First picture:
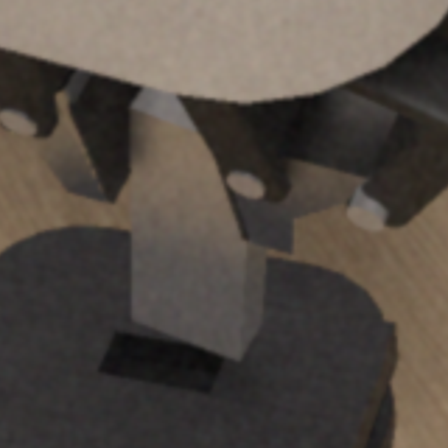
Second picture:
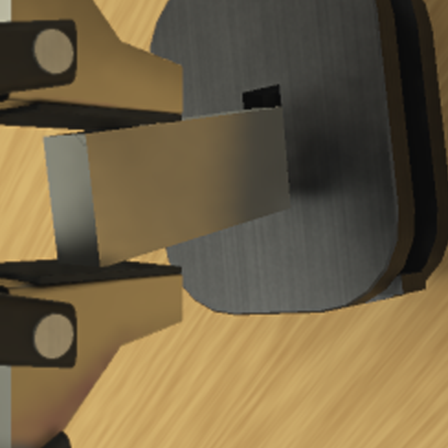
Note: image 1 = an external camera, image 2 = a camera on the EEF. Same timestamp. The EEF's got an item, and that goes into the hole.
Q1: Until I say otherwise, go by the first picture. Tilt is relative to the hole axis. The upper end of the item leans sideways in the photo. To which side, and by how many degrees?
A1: Right, 8°
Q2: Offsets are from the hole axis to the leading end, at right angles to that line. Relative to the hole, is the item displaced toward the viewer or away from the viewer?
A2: Away from the viewer
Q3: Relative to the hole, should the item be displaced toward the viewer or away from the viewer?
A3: Toward the viewer
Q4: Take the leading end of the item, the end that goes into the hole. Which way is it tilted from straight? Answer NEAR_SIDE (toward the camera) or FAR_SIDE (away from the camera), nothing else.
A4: FAR_SIDE
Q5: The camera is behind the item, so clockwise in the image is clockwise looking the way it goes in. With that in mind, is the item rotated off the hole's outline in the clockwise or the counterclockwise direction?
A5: It's rotated off in the clockwise direction.
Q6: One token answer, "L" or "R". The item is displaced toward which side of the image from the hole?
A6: R
